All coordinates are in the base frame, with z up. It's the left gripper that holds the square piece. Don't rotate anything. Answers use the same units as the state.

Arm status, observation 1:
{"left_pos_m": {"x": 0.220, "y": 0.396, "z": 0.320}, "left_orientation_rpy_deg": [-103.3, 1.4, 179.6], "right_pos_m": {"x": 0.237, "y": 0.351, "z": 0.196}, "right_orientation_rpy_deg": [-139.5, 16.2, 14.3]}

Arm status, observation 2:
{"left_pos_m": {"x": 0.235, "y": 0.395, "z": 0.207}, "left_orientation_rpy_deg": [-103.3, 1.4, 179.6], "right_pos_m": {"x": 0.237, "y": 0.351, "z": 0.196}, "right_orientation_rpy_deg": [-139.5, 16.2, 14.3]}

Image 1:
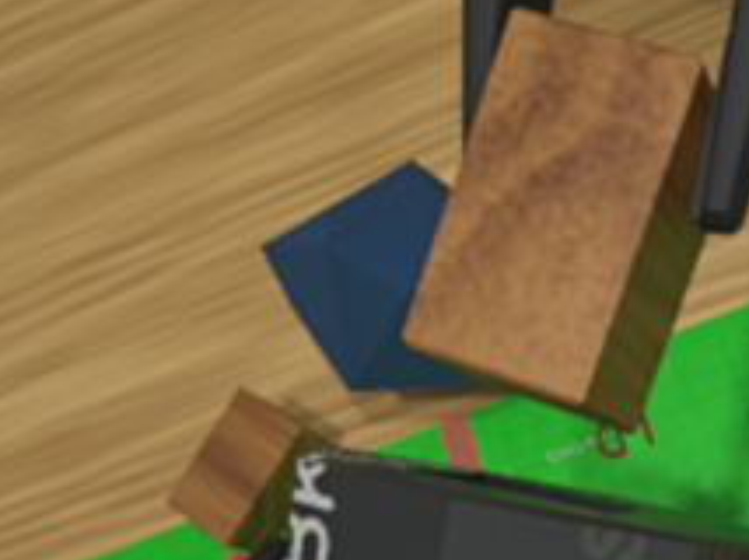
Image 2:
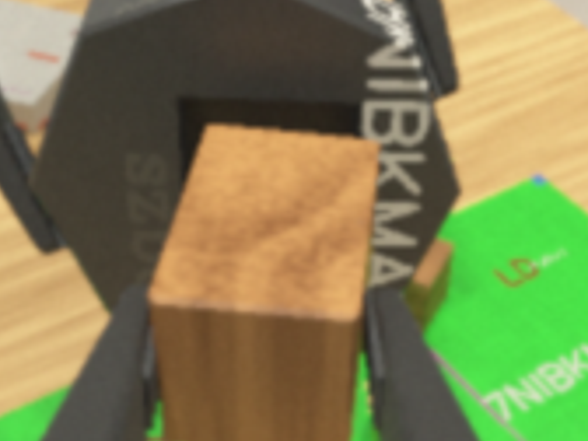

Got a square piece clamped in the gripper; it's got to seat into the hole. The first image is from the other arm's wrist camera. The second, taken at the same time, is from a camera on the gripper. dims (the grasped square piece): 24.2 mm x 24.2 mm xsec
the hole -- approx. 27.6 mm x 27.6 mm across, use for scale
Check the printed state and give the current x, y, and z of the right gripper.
{"x": 0.237, "y": 0.351, "z": 0.196}
